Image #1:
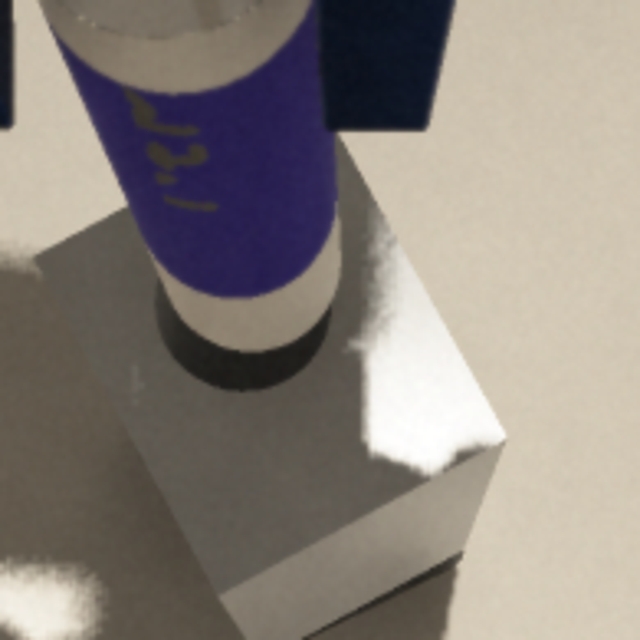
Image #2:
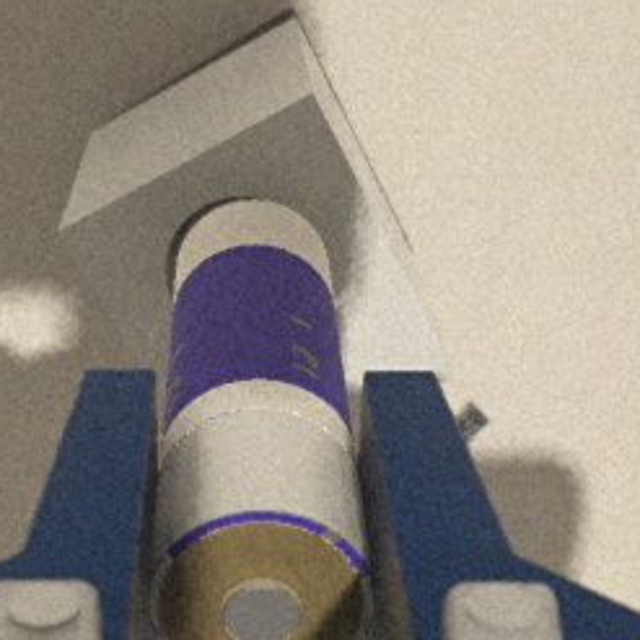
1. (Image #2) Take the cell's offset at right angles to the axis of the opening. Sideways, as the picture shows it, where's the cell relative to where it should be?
Too far right
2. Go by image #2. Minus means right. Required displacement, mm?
1 mm
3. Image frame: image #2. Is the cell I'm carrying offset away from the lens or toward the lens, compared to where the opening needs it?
It's offset toward the lens.
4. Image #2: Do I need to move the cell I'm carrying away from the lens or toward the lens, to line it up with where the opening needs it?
I need to move it away from the lens.
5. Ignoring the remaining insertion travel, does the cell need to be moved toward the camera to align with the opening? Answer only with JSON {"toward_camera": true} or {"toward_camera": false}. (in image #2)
{"toward_camera": false}
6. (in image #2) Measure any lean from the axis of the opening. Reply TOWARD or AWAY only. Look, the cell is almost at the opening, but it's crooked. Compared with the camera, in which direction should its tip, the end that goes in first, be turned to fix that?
AWAY
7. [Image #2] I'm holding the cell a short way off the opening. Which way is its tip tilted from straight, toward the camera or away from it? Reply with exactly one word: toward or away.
toward
